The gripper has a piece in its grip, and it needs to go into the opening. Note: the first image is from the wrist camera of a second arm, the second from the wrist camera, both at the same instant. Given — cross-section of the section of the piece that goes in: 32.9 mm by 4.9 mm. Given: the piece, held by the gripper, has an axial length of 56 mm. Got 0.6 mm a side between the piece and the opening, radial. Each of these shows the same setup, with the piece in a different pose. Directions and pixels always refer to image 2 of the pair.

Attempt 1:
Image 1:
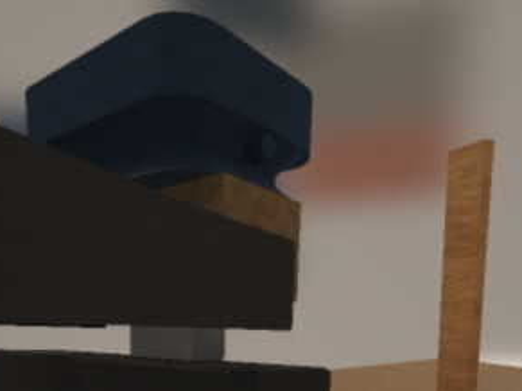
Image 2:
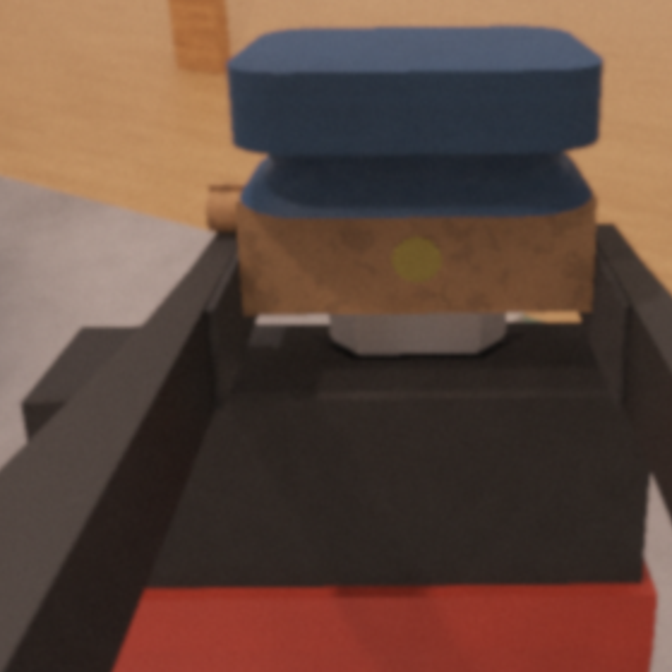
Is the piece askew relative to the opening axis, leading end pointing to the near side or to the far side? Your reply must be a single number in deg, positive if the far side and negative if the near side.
0

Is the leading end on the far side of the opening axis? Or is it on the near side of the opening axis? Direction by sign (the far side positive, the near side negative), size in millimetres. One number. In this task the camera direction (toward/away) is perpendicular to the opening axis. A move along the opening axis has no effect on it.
0

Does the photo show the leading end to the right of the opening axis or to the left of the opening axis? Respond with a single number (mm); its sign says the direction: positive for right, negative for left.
0

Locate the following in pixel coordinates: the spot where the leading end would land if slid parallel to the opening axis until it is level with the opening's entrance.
(417, 346)

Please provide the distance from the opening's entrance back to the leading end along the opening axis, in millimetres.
0 mm

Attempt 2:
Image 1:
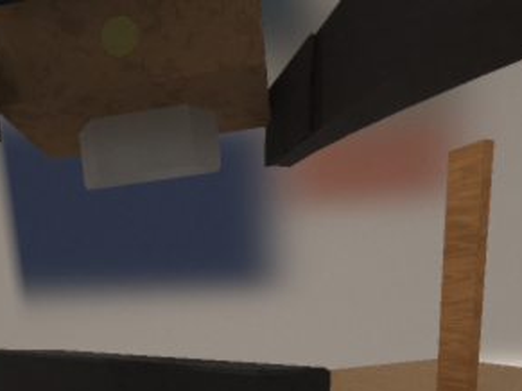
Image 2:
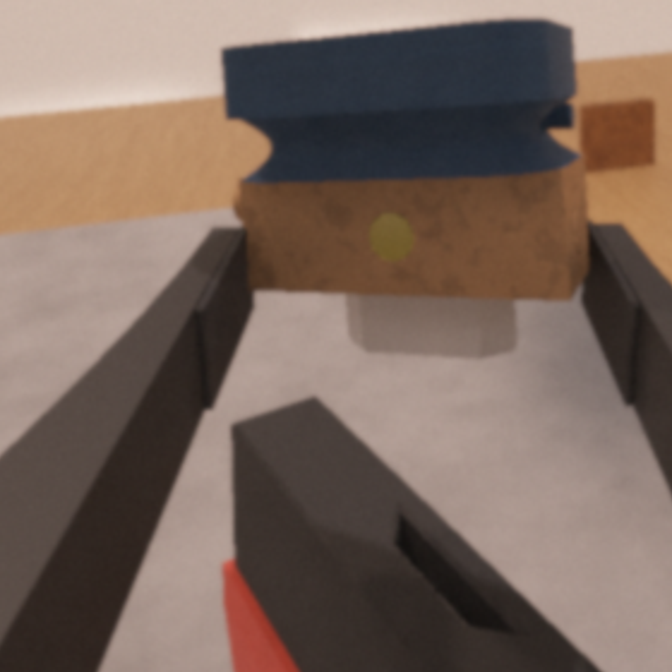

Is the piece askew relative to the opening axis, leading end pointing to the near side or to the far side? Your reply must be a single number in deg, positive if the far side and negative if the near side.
-8

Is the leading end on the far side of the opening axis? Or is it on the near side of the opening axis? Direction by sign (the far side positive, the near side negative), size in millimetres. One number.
4

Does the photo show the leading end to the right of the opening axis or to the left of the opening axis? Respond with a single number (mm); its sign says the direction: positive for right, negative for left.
-4

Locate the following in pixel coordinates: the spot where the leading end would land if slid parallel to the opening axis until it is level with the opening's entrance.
(420, 554)

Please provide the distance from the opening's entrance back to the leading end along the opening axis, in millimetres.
41 mm

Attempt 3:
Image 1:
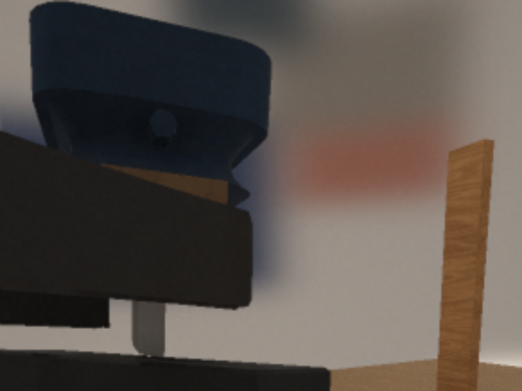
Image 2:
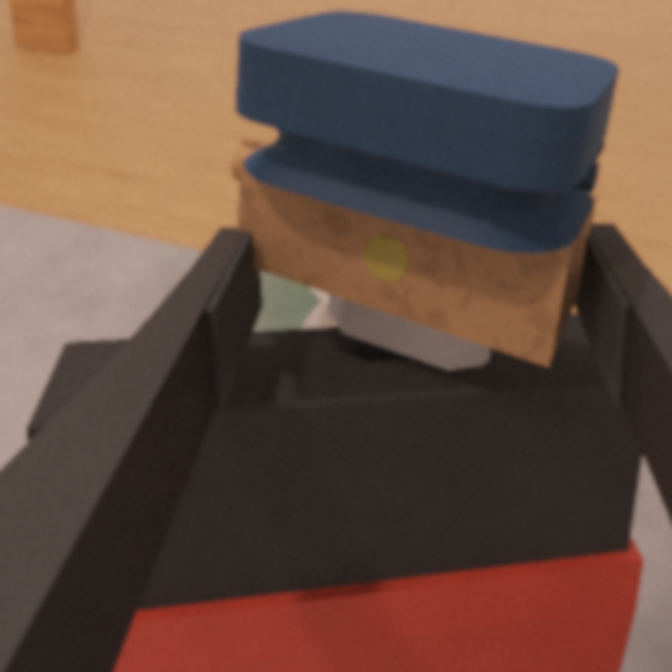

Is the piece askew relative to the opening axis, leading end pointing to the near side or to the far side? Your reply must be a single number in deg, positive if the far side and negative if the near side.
1

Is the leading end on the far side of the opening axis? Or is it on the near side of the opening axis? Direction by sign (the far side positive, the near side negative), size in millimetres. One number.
-3

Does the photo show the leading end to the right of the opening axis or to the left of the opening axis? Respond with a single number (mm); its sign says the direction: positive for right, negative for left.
-5

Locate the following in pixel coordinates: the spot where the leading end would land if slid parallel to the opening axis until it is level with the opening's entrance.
(398, 353)

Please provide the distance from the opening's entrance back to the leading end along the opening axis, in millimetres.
2 mm

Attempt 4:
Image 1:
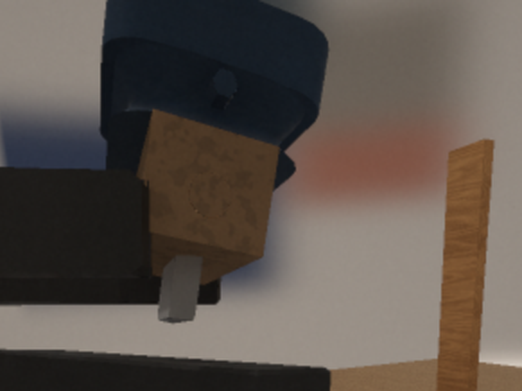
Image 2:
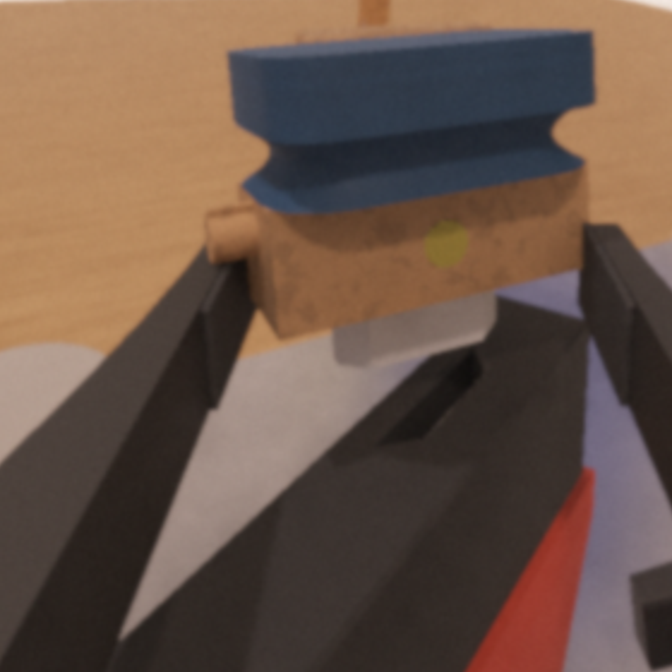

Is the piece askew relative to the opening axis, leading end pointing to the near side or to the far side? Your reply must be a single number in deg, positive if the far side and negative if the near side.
-7

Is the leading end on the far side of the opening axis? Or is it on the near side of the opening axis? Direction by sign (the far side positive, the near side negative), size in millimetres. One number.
0

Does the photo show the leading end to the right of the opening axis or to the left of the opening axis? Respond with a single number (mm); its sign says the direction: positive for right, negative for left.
-3

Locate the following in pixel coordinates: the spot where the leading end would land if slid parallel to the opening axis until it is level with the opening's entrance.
(425, 392)

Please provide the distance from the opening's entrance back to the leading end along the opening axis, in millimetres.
9 mm

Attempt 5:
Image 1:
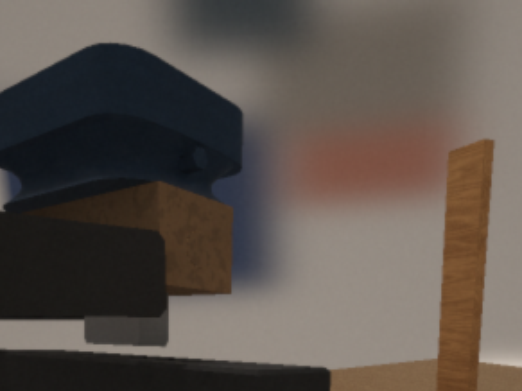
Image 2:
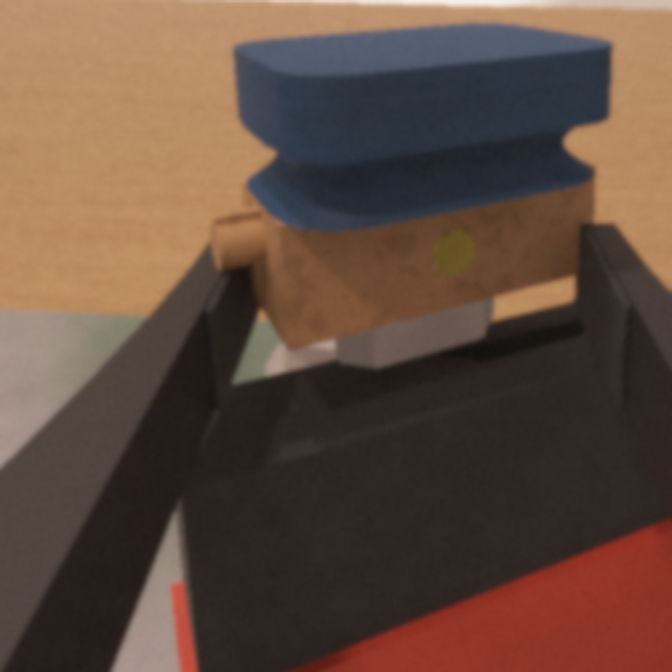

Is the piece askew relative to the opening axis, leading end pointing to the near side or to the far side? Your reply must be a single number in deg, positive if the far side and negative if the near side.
0

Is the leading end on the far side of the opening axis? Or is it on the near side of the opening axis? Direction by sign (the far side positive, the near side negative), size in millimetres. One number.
-9

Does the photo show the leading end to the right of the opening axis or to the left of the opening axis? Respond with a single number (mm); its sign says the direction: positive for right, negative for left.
-19

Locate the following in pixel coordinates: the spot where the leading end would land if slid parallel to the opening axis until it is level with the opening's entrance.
(425, 360)

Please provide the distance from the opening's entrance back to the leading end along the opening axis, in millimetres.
3 mm

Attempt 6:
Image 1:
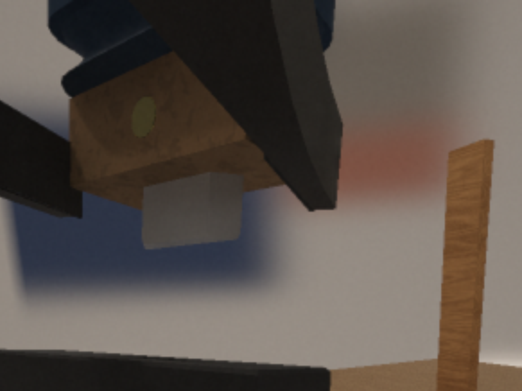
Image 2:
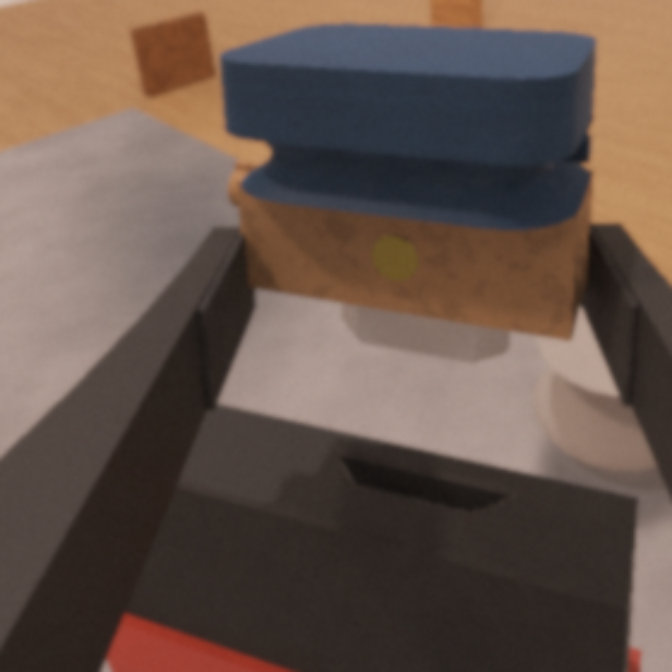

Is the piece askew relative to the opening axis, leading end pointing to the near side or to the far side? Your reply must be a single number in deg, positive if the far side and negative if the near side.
-2

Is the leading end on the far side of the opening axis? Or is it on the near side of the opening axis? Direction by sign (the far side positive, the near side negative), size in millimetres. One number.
4

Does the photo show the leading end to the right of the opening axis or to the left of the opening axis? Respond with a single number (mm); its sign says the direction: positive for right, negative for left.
1

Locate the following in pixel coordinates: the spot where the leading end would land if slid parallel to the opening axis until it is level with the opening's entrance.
(424, 467)

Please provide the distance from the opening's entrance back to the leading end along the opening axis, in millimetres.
27 mm
